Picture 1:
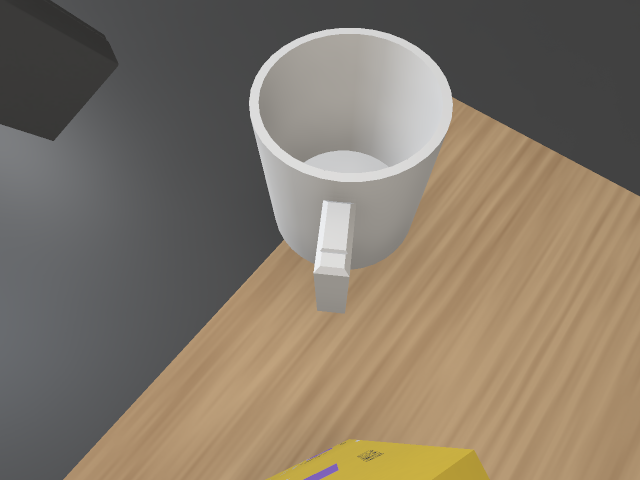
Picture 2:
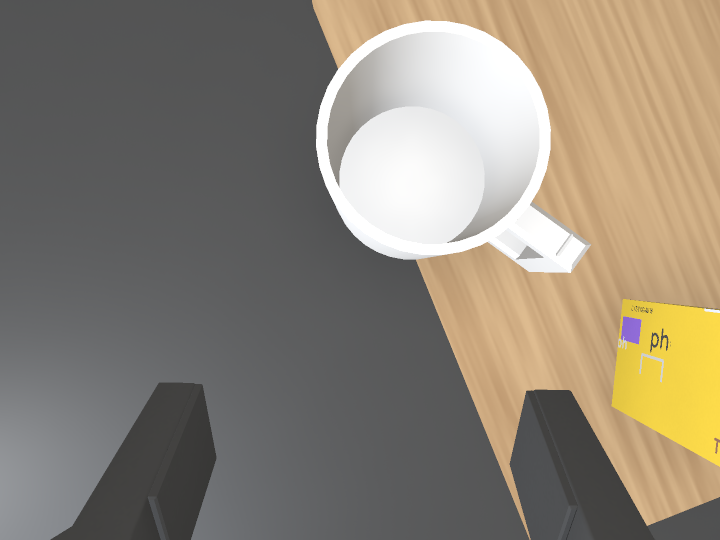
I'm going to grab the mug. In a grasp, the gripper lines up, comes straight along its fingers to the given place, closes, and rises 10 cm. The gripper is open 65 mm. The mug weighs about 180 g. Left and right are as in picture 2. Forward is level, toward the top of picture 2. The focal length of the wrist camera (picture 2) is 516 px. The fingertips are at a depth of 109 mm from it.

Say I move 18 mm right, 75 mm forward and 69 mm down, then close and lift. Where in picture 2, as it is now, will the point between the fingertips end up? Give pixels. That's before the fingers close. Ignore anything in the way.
(416, 146)

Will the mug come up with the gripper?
No.

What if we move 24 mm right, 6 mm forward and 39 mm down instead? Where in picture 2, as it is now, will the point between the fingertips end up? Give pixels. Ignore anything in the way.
(447, 364)

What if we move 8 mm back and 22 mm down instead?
(363, 430)
